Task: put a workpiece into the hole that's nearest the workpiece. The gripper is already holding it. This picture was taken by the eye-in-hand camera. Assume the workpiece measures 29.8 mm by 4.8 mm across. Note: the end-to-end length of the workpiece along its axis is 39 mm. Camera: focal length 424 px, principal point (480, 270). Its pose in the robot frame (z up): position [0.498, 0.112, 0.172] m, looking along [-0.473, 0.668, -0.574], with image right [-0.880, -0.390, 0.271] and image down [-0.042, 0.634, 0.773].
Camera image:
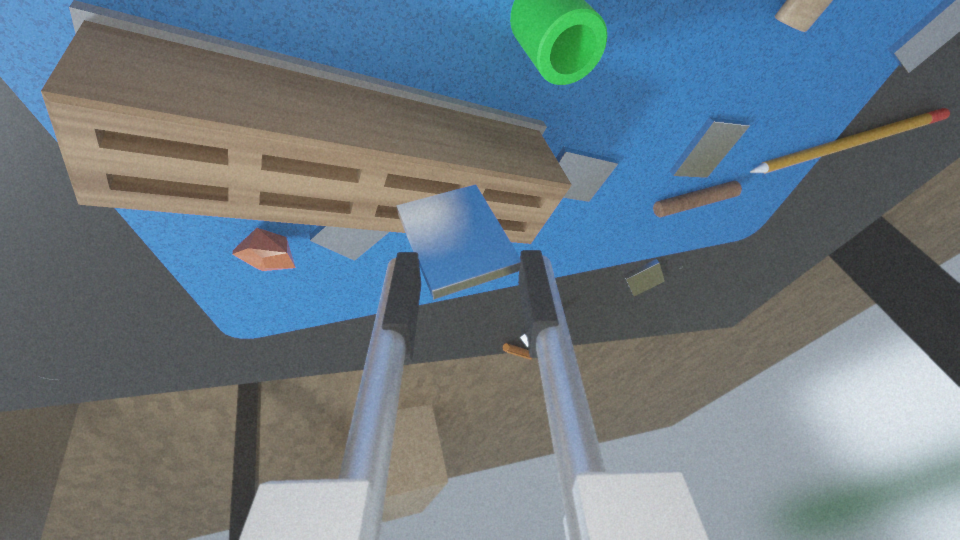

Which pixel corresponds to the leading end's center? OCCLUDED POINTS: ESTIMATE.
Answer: (437, 199)
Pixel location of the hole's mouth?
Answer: (425, 185)
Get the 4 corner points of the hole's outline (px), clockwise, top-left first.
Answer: (387, 173), (465, 185), (459, 197), (383, 186)
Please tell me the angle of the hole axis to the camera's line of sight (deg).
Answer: 42
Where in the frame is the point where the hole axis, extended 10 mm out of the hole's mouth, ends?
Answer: (431, 203)
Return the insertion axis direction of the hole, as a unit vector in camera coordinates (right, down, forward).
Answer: [-0.27, -0.77, 0.57]
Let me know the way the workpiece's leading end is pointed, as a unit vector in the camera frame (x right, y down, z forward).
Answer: [-0.38, -0.74, 0.55]
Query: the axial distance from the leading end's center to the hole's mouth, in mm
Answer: 12.7
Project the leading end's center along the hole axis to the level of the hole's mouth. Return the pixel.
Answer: (430, 176)
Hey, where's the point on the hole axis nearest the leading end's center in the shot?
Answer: (432, 208)
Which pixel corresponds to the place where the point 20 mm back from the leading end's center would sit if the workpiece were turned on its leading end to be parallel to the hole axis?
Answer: (450, 239)
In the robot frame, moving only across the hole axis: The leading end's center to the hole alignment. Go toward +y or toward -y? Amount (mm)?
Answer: 4.7 mm +y
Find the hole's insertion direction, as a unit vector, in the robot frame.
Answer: [0.00, 0.00, -1.00]
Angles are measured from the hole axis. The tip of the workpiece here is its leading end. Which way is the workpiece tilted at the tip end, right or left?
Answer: Left
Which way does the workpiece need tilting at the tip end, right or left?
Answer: Right
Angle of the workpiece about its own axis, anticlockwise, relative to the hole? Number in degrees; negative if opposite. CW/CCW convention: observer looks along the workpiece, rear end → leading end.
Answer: 23
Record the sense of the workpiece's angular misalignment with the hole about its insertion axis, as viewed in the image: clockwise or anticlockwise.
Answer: anticlockwise
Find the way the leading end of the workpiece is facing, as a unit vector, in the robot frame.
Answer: [0.11, 0.05, -0.99]
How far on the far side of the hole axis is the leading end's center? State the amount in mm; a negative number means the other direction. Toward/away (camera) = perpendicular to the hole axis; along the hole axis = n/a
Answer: -3.9
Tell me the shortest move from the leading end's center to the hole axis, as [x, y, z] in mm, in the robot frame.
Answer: [0.2, 4.7, 0.0]
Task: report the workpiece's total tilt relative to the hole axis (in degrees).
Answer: 7
